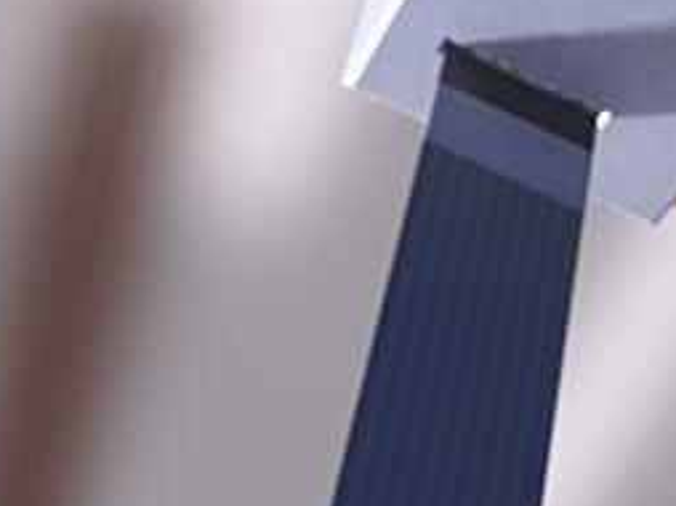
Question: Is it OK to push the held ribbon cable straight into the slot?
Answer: Yes. It's lined up and straight, so push it straight in.
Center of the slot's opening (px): (523, 82)
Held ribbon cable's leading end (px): (522, 83)
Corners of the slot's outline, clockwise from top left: (446, 40), (604, 115), (597, 123), (440, 50)
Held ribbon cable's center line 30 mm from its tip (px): (458, 411)
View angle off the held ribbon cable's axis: 40°
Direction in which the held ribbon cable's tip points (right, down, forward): [0.17, -0.71, 0.68]
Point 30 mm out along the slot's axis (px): (460, 410)

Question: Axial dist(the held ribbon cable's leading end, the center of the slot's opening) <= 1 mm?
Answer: Yes
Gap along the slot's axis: 0.2 mm
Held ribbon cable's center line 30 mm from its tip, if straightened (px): (459, 411)
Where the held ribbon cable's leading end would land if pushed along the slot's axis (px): (522, 81)
